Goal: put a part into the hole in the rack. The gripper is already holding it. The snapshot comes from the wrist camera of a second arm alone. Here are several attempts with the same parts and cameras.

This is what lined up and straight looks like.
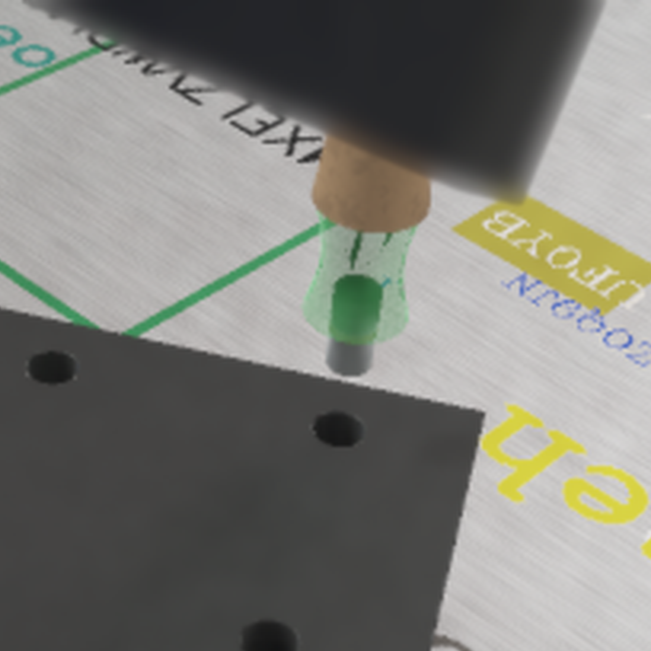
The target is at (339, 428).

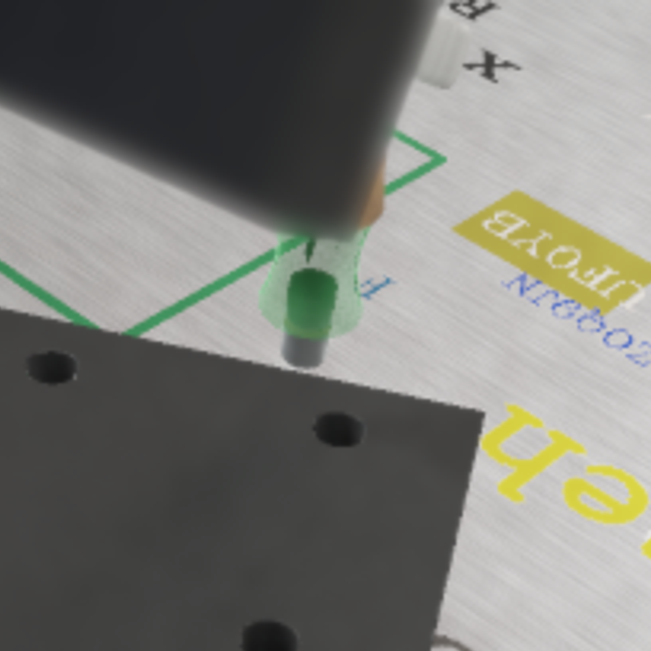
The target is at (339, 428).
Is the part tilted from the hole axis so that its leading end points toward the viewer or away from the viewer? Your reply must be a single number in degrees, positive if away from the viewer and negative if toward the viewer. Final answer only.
2
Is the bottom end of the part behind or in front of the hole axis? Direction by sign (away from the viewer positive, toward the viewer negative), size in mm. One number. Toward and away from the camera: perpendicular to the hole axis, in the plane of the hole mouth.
2.5
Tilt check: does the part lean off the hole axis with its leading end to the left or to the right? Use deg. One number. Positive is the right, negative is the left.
-2
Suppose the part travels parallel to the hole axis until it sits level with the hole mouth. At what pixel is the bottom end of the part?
(297, 410)

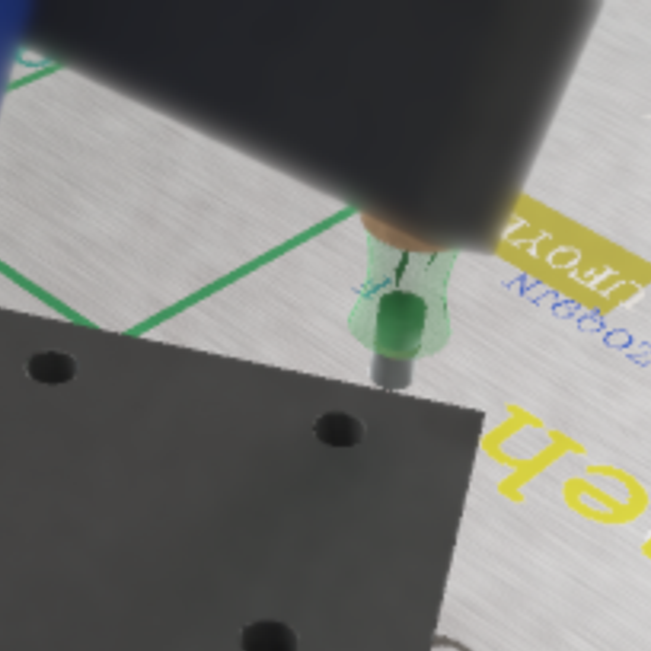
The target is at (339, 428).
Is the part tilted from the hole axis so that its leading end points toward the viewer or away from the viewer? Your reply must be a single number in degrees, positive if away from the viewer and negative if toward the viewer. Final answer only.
0
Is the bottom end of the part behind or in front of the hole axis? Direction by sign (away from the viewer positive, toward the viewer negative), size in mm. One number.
4.3
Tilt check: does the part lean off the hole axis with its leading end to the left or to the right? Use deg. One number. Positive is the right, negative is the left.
0
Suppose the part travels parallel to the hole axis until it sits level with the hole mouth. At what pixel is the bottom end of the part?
(385, 413)

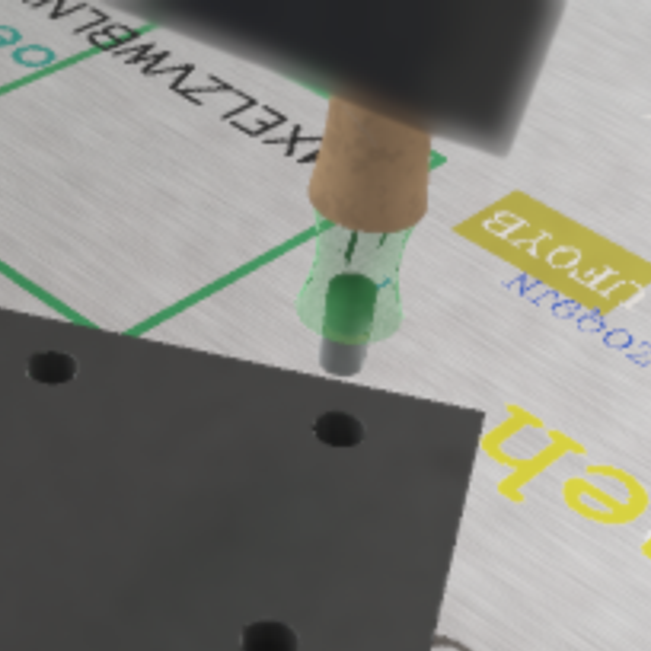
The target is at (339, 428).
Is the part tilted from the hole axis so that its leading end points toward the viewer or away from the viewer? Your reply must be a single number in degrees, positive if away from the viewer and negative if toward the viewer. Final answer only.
1
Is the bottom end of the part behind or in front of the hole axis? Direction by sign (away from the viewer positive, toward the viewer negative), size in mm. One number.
-1.8
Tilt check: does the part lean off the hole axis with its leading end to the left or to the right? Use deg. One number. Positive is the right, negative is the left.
-1
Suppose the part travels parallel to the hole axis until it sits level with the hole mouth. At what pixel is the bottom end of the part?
(330, 437)

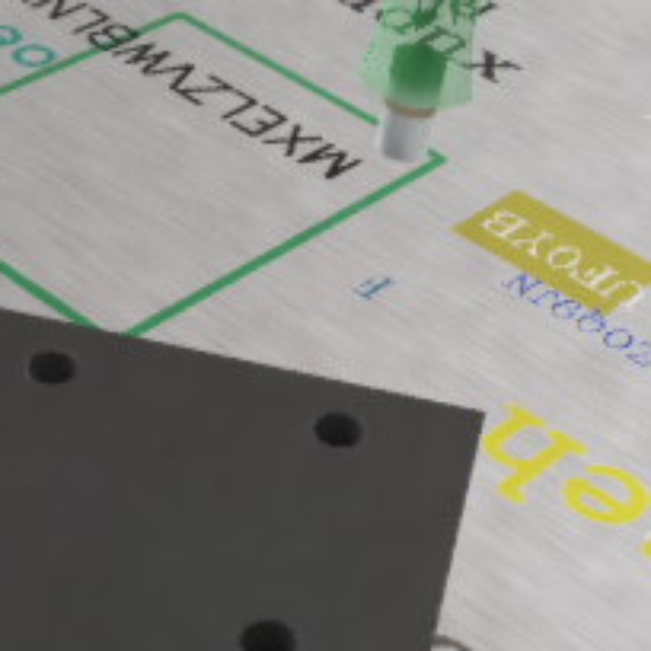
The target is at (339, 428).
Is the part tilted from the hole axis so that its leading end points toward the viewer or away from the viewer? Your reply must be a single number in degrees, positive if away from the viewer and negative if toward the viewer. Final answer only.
-7
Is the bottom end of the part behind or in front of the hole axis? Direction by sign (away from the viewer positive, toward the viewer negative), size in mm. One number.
4.6
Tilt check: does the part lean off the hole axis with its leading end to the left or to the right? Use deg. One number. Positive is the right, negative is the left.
-4
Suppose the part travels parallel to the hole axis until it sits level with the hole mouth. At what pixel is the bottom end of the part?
(362, 408)

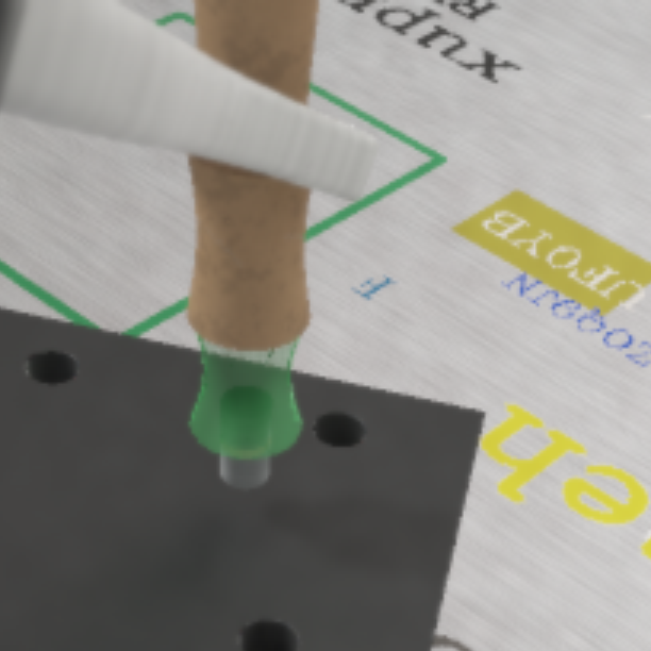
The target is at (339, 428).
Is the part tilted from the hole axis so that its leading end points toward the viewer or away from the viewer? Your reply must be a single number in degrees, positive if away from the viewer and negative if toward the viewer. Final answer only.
-1
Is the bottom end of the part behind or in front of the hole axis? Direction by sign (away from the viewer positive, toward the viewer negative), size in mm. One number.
-15.5
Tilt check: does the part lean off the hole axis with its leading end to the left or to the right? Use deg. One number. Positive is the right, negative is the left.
2
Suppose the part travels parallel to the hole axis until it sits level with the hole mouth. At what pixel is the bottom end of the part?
(242, 503)

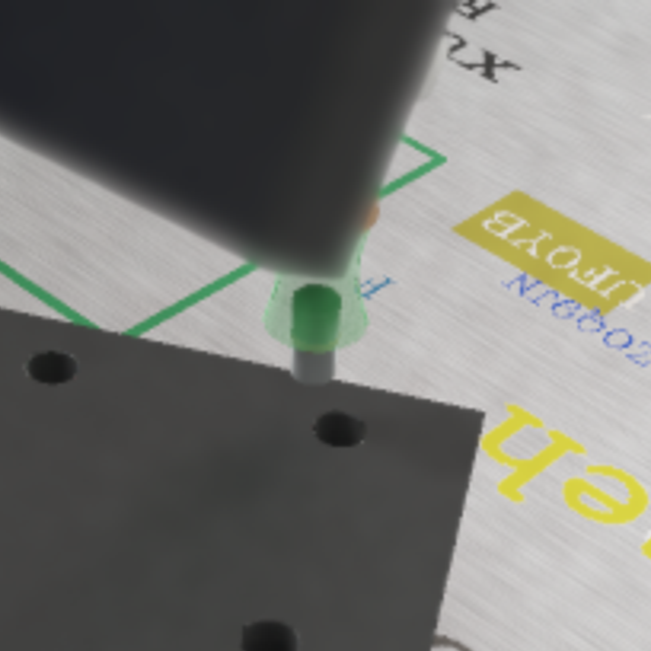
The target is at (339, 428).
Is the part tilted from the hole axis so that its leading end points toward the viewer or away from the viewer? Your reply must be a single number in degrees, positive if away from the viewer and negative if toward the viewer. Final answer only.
-1
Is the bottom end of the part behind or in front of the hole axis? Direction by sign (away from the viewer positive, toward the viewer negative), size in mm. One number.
1.9
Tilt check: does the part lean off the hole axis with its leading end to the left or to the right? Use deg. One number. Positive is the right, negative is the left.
3
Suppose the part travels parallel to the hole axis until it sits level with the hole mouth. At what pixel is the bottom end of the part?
(308, 415)

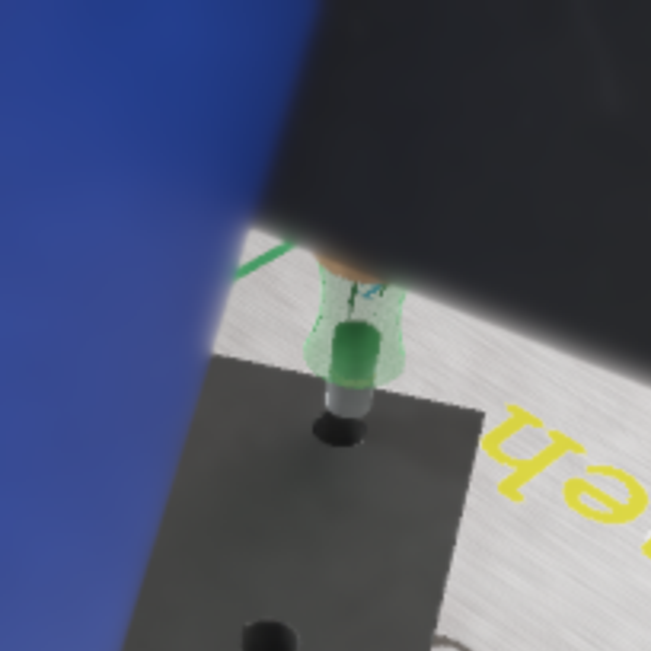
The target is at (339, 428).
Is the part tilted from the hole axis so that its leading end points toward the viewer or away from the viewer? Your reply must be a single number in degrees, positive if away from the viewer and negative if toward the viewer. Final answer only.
0
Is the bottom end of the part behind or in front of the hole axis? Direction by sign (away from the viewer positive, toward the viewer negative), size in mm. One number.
1.3
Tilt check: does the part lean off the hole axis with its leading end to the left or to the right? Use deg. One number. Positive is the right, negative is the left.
0
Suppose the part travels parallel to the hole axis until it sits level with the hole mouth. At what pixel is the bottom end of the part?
(345, 422)
